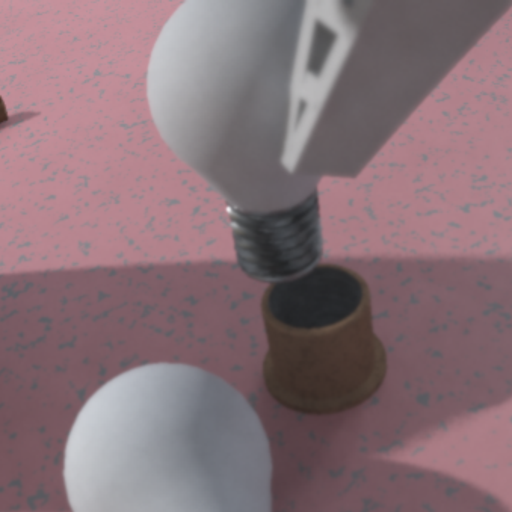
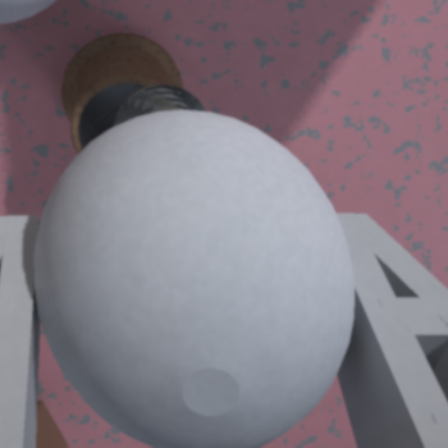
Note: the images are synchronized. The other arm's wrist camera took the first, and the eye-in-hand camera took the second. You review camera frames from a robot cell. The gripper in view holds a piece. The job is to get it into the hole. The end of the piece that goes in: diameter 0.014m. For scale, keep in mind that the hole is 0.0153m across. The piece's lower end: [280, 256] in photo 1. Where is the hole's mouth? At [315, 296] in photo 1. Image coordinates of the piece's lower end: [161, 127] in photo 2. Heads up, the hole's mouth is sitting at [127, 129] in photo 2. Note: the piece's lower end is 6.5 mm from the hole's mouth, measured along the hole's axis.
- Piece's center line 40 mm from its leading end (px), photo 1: [249, 21]
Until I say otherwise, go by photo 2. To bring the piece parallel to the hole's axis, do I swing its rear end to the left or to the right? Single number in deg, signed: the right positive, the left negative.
2
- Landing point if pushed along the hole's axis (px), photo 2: [156, 109]
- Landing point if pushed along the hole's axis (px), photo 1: [285, 287]
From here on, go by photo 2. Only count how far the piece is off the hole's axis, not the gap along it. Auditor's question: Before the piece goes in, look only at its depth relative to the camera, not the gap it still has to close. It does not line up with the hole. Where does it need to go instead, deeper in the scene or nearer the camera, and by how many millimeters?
Deeper in the scene, 2.4 mm
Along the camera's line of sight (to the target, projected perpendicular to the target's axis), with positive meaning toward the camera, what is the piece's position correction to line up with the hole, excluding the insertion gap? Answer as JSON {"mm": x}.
{"mm": -2.4}
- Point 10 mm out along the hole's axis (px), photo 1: [308, 246]
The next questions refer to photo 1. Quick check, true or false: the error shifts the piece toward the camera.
False
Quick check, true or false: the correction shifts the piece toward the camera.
True
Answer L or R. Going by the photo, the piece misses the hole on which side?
L
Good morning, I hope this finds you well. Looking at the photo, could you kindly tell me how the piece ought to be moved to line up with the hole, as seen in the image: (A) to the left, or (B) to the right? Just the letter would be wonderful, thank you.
B
